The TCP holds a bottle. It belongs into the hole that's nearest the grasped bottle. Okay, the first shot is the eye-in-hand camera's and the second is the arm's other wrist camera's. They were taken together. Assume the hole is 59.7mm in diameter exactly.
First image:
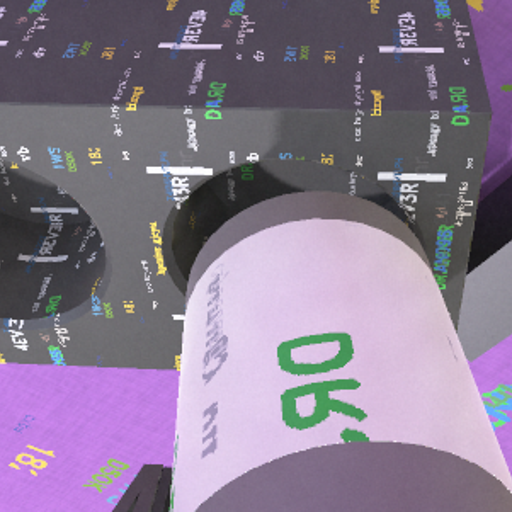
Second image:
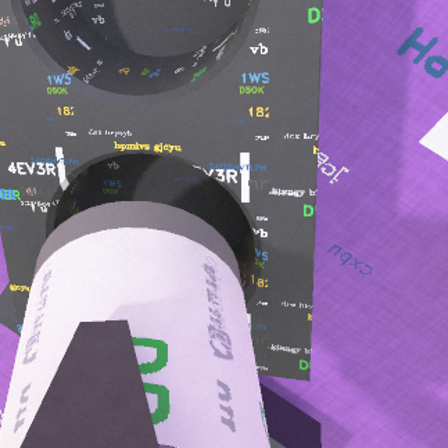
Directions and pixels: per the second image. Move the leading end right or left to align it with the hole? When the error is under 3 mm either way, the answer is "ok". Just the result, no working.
ok
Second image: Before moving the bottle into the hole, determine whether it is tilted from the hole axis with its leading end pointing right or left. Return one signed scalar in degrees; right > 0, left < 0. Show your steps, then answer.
Leading end at [136, 276]
20 mm back along its center line: [135, 332]
If it were straight, that would be at [118, 322]
The difference has a component of 18.7 px right
At about 3.97 px/mm, that's 18.7 / 3.97 = 4.7 mm
Its back end leans asin(4.7 / 20) = 14° that way, so its leading end points left
Answer: -14
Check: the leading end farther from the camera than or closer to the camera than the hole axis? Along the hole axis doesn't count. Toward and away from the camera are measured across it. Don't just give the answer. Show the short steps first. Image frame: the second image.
The second image: leading end at [136, 276], hole at [148, 249]
The first image: leading end at [309, 291], hole at [293, 259]
Let g be the gap along the axis, d the offset away from the second image's camera, and s the offset to the right in the second image
s ≈ -0.5 mm
In the second image it looks 8.4 mm out along the axis: 0.59 g + 0.81 d = 8.4
In the first image it looks 4.4 mm across the axis (right is positive): 0.96 d + 0.29 s = 4.4
Solving: g = 7.7 mm, d = 4.7 mm
Answer: farther
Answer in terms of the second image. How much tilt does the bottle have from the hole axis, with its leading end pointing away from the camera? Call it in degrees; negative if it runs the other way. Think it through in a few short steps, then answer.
Leading end at [136, 276]
20 mm back along its center line: [135, 332]
If it were straight, that would be at [118, 322]
The difference has a component of 3.6 px farther from the camera
At about 2.96 px/mm, that's 3.6 / 2.96 = 1.2 mm
Its back end leans asin(1.2 / 20) = 3° that way, so its leading end points closer to the camera
Answer: -3
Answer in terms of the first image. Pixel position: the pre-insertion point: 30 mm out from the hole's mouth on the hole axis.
[283, 367]
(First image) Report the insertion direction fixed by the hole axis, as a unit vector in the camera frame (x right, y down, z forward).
[0.06, -0.59, 0.80]
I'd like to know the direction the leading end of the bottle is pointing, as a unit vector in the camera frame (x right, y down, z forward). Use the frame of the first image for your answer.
[-0.08, -0.42, 0.90]
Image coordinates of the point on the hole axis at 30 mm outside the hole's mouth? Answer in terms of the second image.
[123, 316]
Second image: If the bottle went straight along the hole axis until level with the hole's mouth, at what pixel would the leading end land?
[142, 261]
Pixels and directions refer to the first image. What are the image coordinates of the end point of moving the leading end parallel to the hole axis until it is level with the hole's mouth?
[310, 266]
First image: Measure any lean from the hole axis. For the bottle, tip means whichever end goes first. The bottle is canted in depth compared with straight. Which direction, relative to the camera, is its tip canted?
Away from the camera
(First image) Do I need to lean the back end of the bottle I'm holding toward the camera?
No.
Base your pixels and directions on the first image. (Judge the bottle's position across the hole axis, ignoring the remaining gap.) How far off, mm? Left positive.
-4.4 mm
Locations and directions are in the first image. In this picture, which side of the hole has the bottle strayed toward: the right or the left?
It has strayed toward the right.
